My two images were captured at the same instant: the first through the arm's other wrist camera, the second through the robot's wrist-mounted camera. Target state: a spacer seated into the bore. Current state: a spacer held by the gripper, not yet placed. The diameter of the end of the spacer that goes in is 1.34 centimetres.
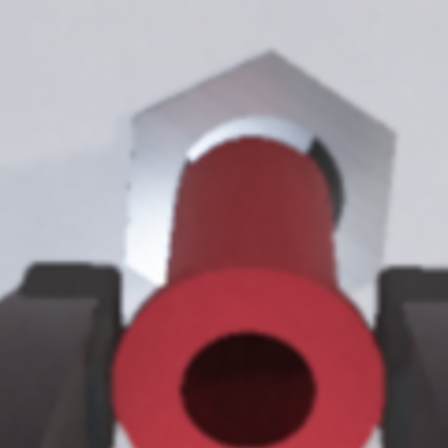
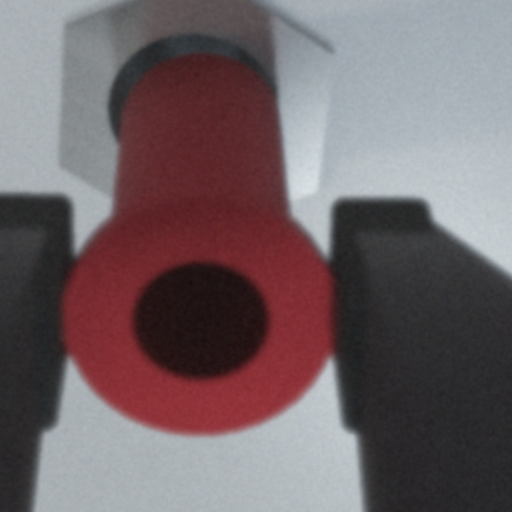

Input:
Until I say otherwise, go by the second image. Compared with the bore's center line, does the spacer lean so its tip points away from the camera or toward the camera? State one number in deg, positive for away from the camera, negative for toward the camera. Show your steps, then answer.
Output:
If it were straight, the spacer would be seen about 28° from end-on
It's seen about 24° from end-on
Its tail end leans 28 - 24 = 4° toward the camera, so its tip points away from the camera
=> 4
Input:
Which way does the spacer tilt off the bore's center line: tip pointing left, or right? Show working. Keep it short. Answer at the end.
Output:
Tip at (201, 128)
30 mm back along its center line: (201, 310)
If it were straight, that would be at (177, 337)
The difference has a component of 20.4 px right
At about 15.05 px/mm, that's 20.4 / 15.05 = 1.4 mm
Its tail end leans asin(1.4 / 30) = 3° that way, so its tip points left
=> left
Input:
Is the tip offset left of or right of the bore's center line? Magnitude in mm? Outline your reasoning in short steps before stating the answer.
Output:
Tip at (201, 128), bore at (193, 112)
Gap along the axis ≈ 2.7 mm
Pushed straight in, it lands at (203, 113)
Its miss has a component of 9.9 px right
Scale that way ≈ 11.84 px/mm
Offset = 9.9 / 11.84 = 0.8 mm
=> right, 0.8 mm
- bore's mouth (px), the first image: (260, 199)
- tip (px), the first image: (251, 209)
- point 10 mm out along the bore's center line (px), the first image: (266, 237)
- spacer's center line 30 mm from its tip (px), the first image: (248, 380)
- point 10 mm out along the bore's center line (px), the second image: (185, 170)
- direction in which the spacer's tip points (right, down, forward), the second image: [-0.02, -0.44, 0.90]
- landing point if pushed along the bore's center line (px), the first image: (250, 199)
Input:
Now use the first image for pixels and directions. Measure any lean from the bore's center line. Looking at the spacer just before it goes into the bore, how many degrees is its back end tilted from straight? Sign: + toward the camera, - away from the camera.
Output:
-4°
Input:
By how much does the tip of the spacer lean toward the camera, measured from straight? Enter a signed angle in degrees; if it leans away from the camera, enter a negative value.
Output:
4°
